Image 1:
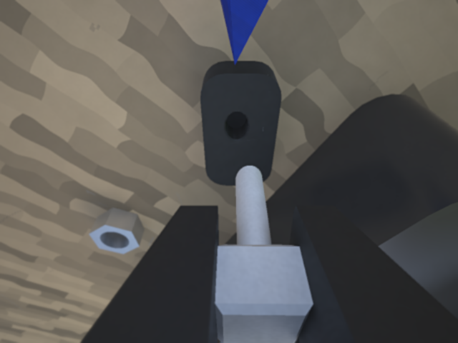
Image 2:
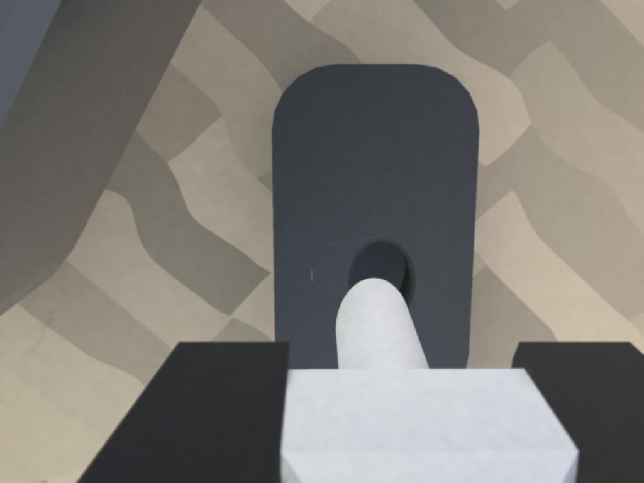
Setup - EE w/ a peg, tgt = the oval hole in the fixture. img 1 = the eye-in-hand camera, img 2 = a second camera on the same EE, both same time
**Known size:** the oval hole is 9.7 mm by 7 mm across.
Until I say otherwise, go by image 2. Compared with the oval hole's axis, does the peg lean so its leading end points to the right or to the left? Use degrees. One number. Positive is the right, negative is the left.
0
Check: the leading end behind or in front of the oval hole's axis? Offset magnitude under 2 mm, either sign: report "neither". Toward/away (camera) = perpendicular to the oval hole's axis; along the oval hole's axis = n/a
in front
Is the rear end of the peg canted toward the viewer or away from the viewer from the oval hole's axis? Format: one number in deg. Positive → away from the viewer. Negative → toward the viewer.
+1
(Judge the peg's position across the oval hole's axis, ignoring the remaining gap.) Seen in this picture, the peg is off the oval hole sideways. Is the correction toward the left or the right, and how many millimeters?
Toward the right, 1.9 mm
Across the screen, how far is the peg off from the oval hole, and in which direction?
1.9 mm to the left
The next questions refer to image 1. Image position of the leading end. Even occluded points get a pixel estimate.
[248, 178]
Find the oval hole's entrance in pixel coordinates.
[236, 126]
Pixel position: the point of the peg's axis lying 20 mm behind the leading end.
[254, 249]
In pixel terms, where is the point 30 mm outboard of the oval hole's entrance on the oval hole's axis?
[239, 198]
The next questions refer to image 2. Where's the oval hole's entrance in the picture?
[381, 283]
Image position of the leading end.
[372, 326]
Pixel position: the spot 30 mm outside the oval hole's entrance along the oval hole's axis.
[412, 393]
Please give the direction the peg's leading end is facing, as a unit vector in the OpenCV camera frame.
[-0.01, -0.24, 0.97]
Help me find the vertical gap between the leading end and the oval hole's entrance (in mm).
21.2
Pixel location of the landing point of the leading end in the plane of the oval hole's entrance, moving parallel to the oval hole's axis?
[360, 264]
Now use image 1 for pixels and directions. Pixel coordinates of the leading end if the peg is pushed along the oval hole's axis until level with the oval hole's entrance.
[244, 133]
